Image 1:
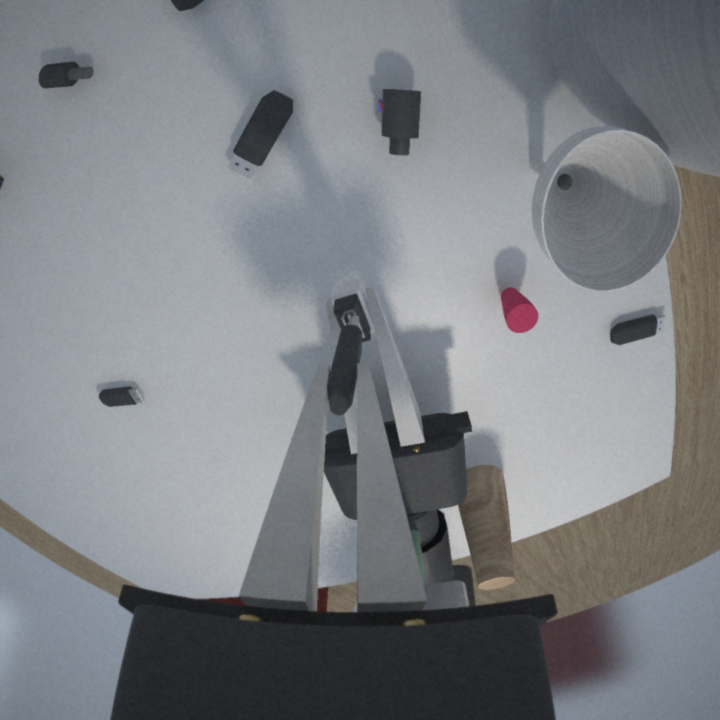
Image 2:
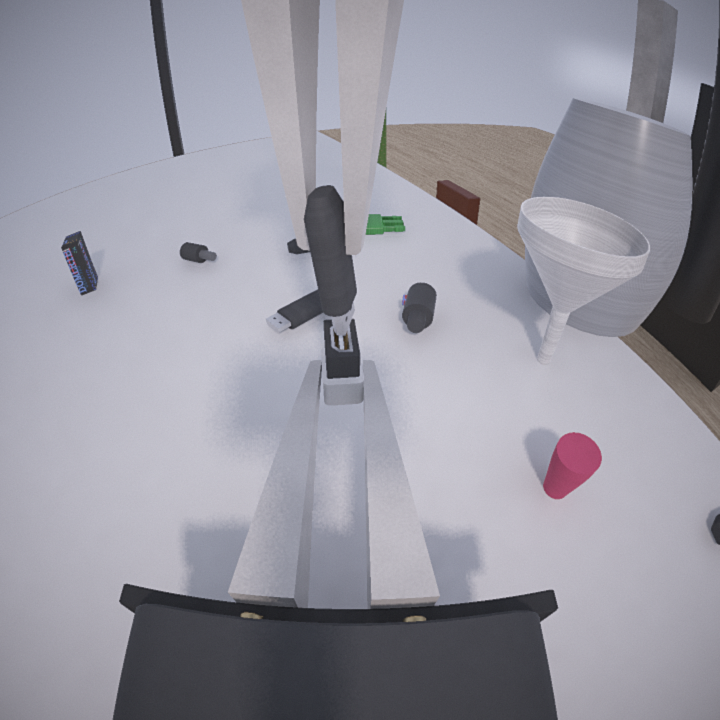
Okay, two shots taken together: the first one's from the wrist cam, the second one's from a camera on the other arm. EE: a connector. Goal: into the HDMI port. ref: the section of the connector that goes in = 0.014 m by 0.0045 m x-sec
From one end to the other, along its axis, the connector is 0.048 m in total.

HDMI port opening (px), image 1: [352, 325]
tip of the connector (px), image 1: [354, 328]
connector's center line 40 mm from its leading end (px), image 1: [340, 390]
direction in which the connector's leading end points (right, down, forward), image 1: [0.13, -0.64, 0.76]
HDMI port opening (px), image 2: [340, 336]
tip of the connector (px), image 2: [344, 322]
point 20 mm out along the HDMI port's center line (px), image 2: [340, 288]
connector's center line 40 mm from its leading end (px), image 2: [325, 216]
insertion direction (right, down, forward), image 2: [-0.01, 0.74, 0.67]
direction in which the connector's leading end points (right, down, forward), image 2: [0.12, 0.73, 0.68]
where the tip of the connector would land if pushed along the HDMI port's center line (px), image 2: [344, 334]
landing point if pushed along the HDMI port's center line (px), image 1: [354, 322]

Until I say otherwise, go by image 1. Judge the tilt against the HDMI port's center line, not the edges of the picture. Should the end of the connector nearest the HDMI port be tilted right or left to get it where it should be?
left

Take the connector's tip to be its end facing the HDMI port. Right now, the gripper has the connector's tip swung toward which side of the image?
Right

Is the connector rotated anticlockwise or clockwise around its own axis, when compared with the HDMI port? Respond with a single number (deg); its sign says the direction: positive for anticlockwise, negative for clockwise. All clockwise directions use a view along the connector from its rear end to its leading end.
-19

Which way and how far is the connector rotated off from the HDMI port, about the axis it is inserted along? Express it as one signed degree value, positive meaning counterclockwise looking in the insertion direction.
-19°

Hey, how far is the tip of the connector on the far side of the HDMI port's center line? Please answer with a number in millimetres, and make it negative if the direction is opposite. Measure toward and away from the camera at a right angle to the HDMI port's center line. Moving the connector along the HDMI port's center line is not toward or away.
-2

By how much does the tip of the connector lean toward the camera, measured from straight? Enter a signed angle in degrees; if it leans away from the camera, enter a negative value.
3°

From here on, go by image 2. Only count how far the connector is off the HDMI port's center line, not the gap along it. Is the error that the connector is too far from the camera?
Yes

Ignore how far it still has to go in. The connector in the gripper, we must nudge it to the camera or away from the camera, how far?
To the camera, 1 mm.
